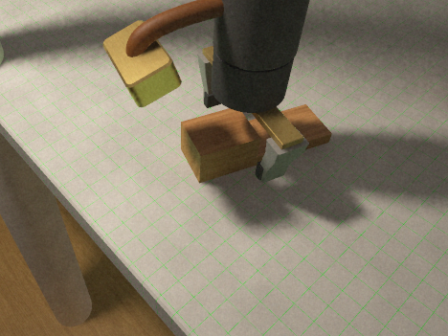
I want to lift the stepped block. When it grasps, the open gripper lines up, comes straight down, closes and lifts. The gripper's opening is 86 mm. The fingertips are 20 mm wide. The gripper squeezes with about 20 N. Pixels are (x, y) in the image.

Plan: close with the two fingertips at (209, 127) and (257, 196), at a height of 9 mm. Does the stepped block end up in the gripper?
Yes.
